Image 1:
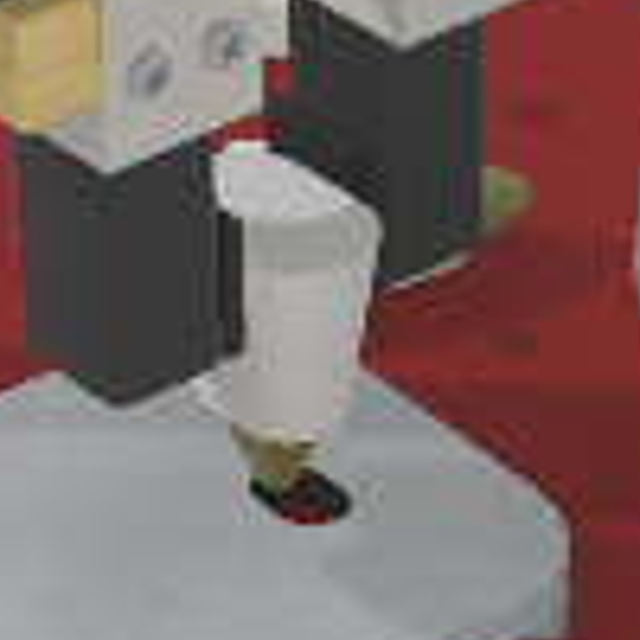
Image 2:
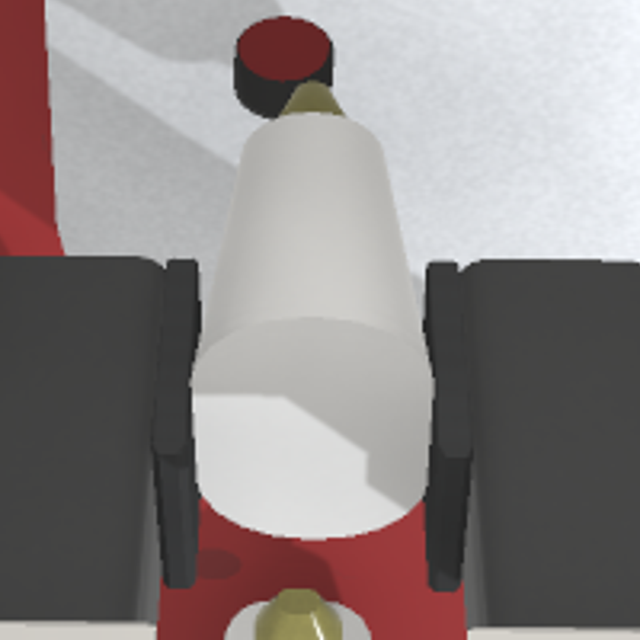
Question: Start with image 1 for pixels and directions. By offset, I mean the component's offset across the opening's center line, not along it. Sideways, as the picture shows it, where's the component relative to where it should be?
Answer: Too far left
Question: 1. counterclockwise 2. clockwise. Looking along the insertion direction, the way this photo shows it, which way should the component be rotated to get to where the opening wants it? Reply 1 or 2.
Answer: 2
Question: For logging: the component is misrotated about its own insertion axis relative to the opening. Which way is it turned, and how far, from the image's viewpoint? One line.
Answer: counterclockwise 3 degrees
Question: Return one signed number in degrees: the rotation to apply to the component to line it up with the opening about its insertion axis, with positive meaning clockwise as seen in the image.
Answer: 3
